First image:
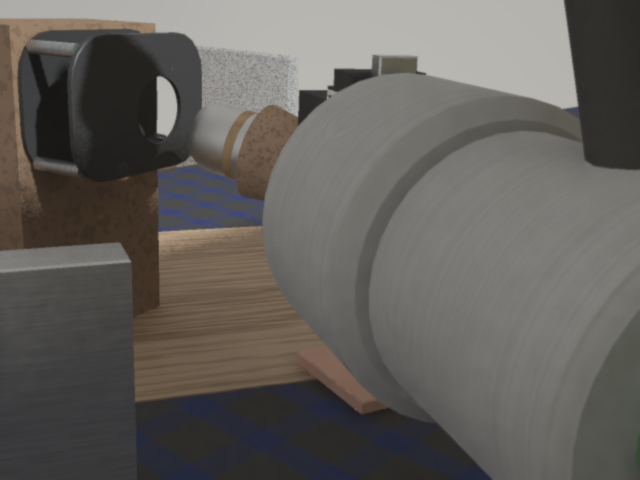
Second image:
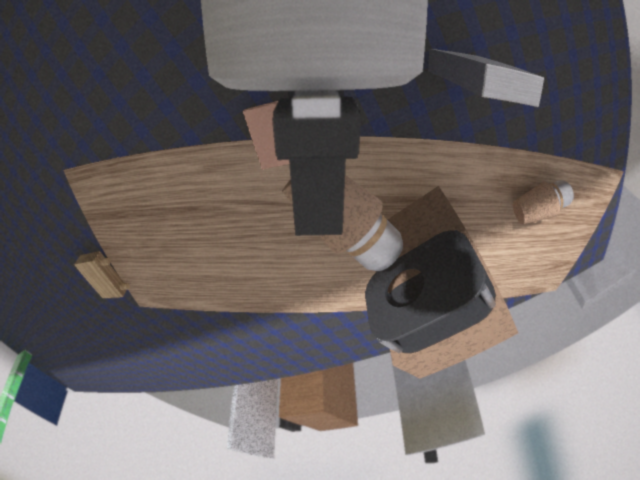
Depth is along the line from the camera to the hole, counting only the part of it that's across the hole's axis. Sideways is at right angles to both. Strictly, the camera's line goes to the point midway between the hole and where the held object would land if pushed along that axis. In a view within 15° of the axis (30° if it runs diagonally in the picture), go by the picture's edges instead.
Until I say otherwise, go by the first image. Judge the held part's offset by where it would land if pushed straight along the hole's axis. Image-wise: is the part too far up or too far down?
Too far down
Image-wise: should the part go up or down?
Up
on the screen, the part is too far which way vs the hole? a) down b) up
a
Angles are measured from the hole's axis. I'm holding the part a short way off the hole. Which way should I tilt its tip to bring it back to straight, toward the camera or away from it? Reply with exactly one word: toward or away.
away
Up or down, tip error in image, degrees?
Up 10°
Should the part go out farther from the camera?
Yes
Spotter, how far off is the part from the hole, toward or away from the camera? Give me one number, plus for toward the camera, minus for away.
+4 mm
